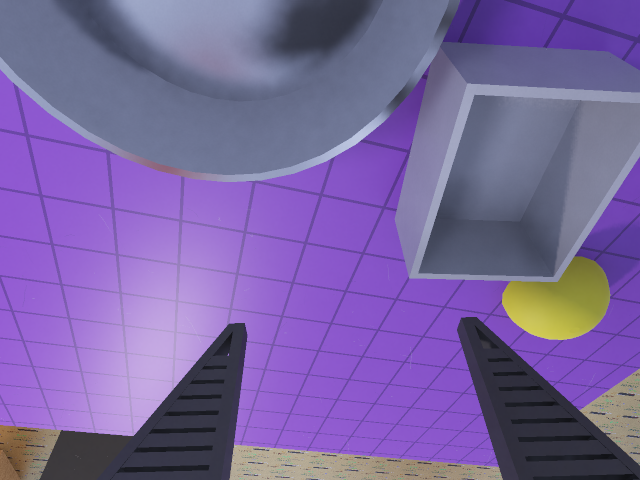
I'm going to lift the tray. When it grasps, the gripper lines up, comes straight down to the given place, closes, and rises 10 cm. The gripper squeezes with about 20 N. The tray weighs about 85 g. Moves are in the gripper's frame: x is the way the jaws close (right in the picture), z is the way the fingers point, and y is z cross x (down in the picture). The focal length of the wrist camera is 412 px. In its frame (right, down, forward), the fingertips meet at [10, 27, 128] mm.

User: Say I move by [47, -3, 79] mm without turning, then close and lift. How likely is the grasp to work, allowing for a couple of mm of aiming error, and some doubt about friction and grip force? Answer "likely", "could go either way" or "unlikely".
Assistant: likely

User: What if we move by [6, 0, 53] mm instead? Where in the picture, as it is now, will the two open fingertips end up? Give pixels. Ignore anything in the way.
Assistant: [275, 220] and [437, 216]

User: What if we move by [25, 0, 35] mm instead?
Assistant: [322, 249] and [498, 244]

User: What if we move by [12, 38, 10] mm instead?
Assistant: [293, 366] and [463, 361]

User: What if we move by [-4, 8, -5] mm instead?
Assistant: [235, 357] and [445, 352]
